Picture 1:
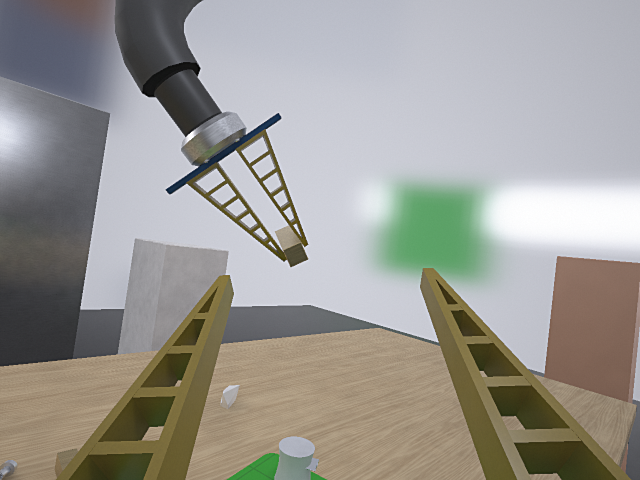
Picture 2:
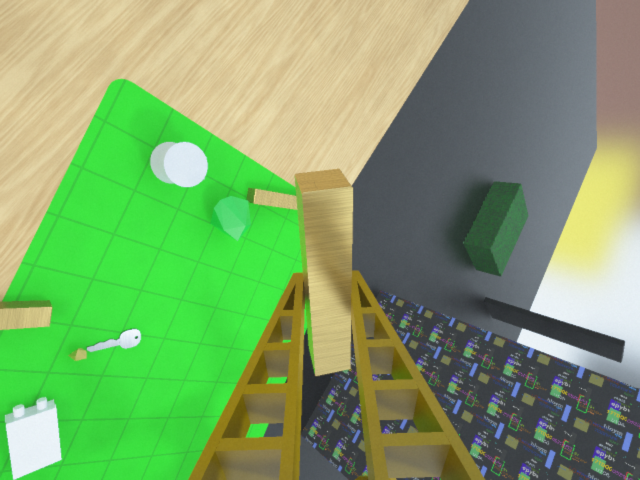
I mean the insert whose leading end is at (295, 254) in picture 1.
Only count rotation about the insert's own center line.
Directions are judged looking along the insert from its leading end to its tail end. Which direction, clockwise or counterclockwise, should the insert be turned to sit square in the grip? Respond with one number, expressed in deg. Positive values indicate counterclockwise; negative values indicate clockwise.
+11

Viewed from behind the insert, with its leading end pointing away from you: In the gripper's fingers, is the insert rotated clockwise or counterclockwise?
counterclockwise

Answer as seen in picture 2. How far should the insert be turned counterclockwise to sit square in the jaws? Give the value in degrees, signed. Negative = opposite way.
-11

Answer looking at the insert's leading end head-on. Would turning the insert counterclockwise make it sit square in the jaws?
yes
